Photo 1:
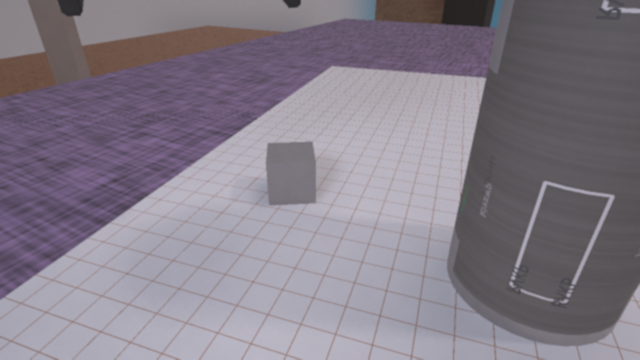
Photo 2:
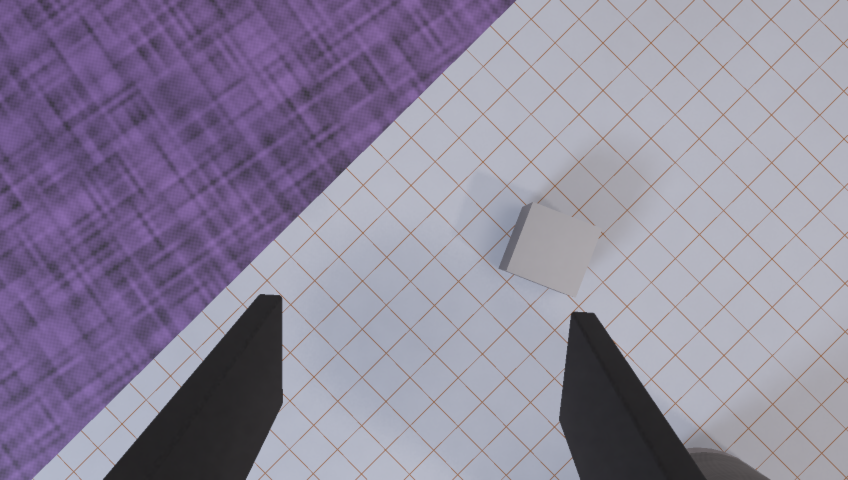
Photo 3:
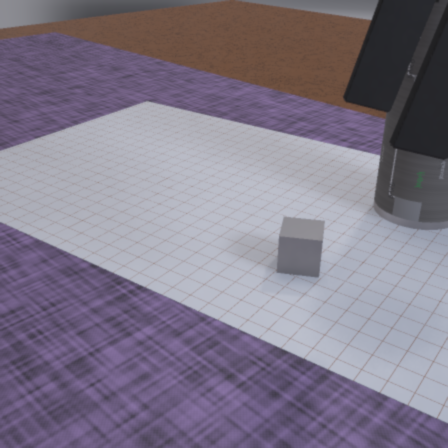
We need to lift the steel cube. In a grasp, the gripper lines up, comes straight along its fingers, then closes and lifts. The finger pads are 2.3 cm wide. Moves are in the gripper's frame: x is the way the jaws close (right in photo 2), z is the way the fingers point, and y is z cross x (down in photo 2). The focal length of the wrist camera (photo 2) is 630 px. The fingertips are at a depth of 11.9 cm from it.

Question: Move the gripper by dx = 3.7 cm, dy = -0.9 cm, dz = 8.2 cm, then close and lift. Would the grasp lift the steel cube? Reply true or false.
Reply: true
